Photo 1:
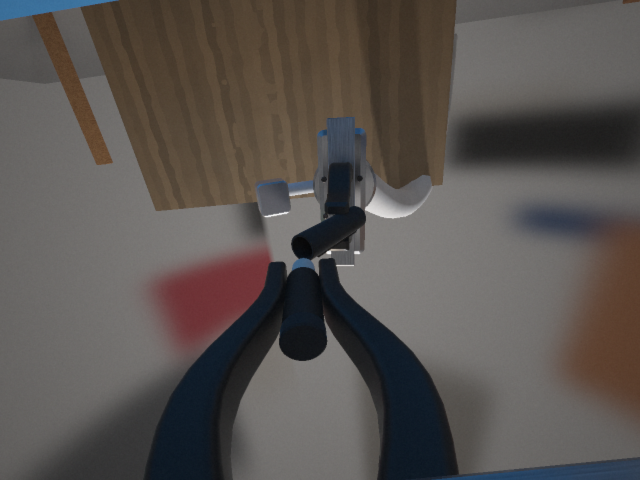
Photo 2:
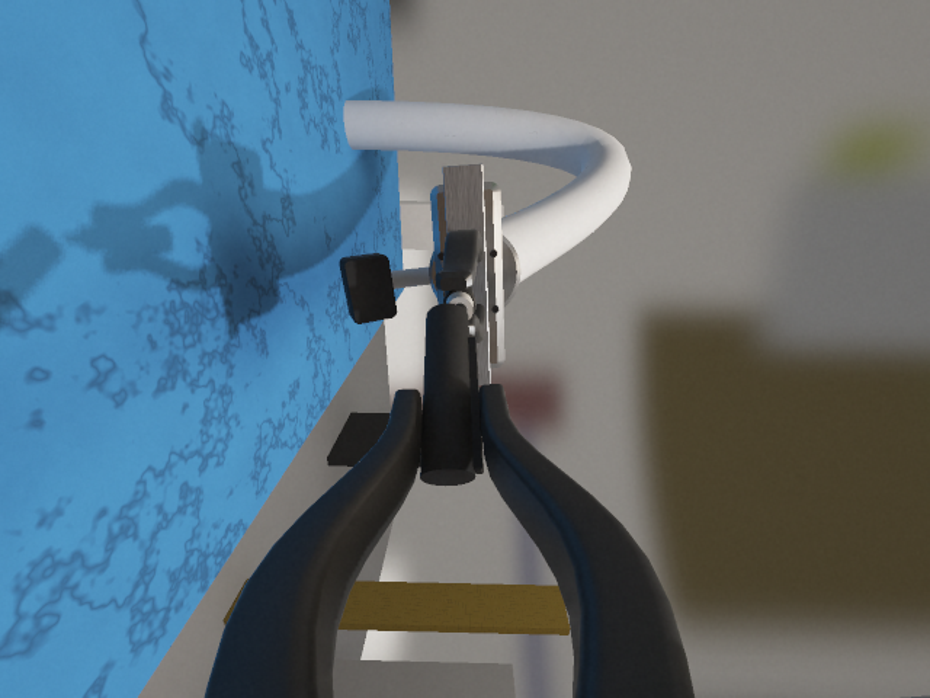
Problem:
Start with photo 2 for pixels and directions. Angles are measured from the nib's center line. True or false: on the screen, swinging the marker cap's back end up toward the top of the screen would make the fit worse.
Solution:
False

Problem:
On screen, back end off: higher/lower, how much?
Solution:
Lower, 39°

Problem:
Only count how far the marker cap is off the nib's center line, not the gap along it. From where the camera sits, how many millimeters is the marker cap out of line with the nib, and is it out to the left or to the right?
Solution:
4.6 mm, to the left
